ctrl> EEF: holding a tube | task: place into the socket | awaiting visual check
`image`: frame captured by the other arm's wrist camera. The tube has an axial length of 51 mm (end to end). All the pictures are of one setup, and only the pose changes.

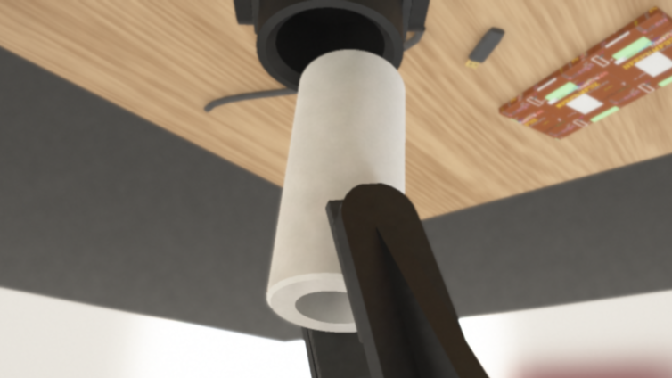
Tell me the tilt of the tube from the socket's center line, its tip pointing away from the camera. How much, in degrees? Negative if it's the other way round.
11
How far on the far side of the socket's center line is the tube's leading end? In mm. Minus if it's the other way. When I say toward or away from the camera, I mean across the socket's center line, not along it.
5
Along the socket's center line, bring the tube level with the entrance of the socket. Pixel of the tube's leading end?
(352, 70)

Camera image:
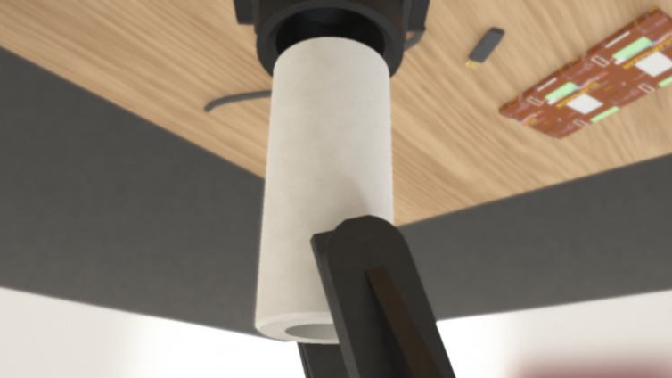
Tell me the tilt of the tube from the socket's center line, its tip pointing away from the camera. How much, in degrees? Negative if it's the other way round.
1
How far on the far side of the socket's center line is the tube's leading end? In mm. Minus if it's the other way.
-4
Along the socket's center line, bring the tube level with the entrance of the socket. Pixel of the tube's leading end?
(332, 42)

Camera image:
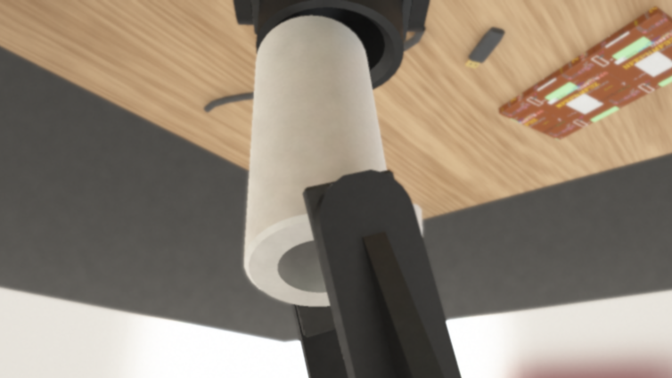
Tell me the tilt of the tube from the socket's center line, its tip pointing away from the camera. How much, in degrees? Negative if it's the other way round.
19
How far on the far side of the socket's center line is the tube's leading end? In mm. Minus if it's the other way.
-1
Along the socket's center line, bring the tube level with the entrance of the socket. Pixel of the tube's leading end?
(312, 51)

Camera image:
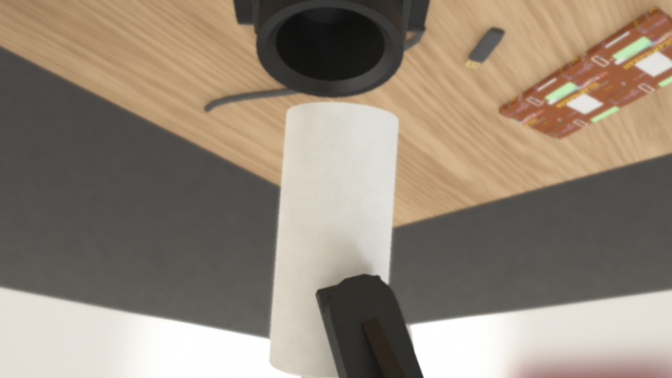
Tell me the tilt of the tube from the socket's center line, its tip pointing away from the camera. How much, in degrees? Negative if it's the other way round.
-18
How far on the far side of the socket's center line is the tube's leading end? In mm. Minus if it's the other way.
2
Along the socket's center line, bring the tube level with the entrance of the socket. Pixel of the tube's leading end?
(343, 60)

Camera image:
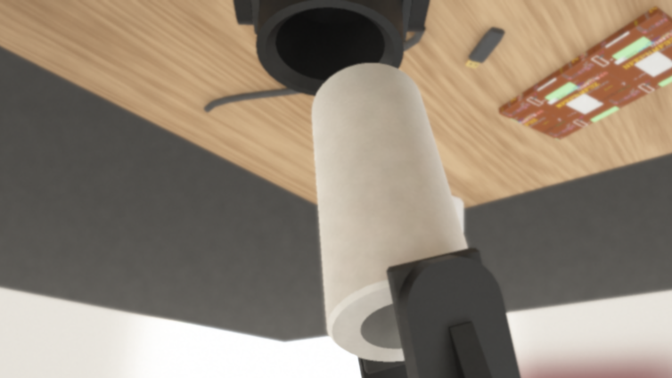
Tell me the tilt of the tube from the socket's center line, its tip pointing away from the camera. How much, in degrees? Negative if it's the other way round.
20
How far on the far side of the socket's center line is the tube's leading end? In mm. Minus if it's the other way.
2
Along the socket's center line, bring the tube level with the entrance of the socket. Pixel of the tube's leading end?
(366, 61)

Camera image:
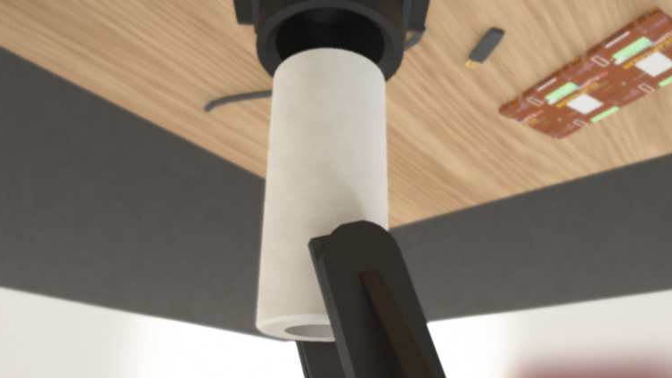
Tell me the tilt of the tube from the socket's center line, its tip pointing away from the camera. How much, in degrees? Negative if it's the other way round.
0
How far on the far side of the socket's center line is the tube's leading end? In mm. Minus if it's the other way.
0
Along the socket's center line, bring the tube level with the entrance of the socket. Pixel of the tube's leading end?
(330, 55)

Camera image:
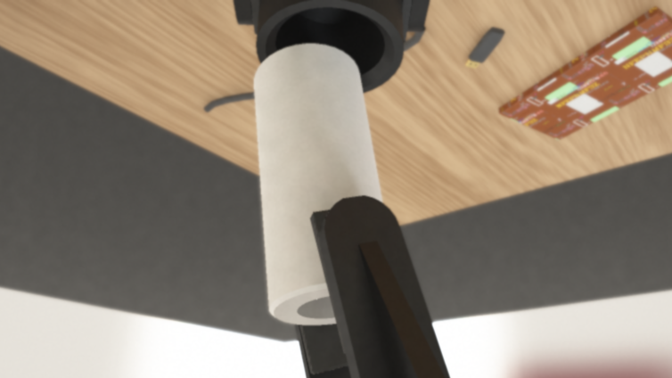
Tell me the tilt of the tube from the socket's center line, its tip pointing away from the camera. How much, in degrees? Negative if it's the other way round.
5
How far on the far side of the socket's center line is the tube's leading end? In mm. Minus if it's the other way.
5
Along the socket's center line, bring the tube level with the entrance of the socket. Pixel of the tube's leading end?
(308, 67)

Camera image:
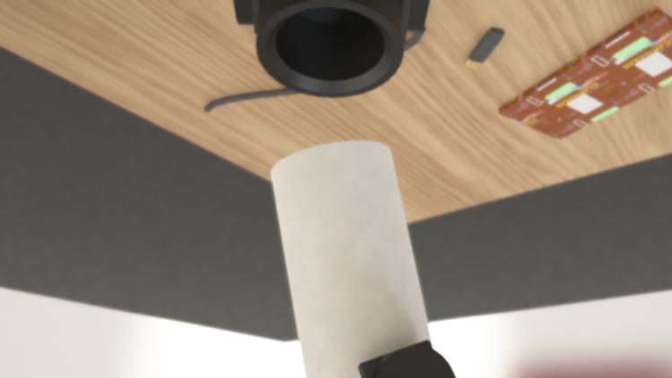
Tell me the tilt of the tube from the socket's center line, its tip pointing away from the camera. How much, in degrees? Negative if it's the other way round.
-10
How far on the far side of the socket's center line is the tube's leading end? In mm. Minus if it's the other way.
-2
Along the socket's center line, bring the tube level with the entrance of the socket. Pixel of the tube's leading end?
(333, 47)
